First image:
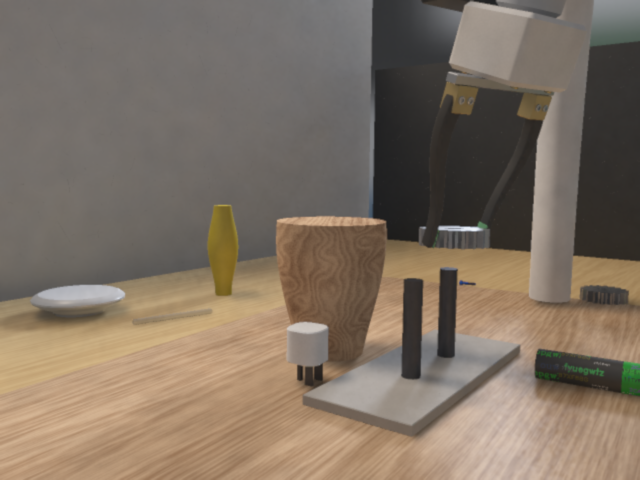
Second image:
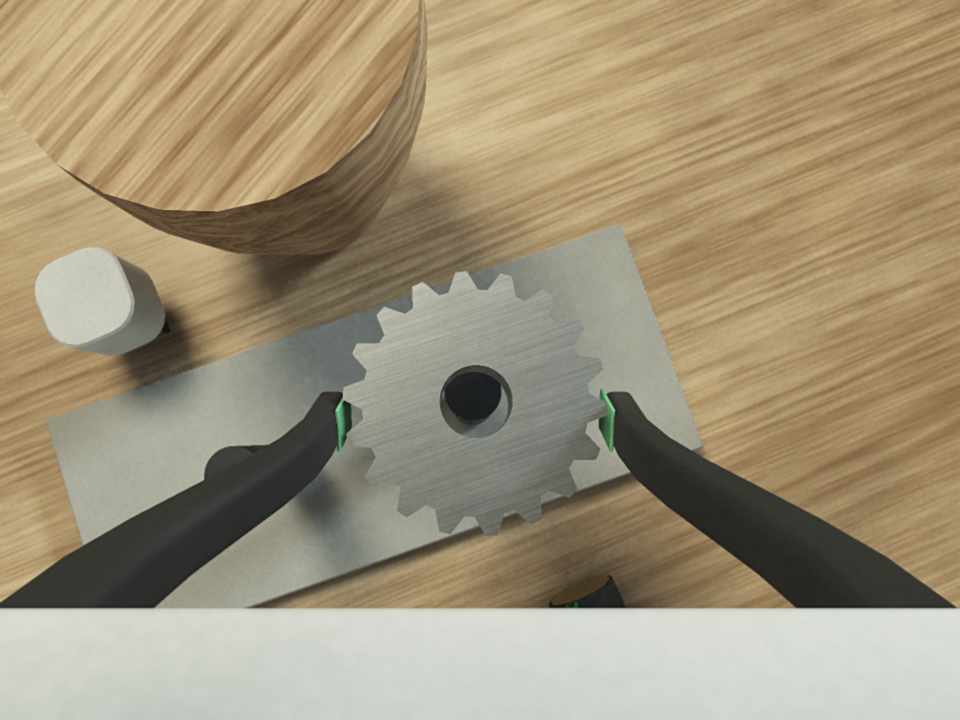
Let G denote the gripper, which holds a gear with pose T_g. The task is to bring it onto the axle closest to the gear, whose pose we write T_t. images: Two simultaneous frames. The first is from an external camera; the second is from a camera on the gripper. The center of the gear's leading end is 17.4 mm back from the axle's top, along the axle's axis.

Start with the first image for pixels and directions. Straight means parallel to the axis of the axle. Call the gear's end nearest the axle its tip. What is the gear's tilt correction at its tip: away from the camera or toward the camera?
The tip needs 2° away from the camera.
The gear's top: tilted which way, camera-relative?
Away from the camera.
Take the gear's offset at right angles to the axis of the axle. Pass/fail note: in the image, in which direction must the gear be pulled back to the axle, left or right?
Left
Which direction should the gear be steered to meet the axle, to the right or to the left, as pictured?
It should be steered to the left.
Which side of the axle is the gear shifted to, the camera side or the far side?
The camera side, 2.4 mm.
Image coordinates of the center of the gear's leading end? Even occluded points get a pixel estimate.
(453, 245)
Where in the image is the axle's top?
(448, 268)
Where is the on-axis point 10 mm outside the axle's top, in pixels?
(449, 255)
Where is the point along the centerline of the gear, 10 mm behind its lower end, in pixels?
(454, 232)
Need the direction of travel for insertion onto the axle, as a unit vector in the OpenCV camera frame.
[-0.01, 0.99, 0.12]
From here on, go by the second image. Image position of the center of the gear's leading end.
(474, 405)
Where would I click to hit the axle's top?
(473, 391)
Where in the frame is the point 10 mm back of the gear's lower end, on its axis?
(475, 402)
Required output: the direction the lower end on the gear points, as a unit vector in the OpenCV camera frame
[-0.03, 0.11, 0.99]
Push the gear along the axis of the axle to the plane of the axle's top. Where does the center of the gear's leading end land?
(473, 408)
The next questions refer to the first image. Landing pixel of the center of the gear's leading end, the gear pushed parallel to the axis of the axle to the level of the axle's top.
(452, 269)
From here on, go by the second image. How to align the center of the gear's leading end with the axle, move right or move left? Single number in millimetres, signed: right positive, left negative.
-0.2
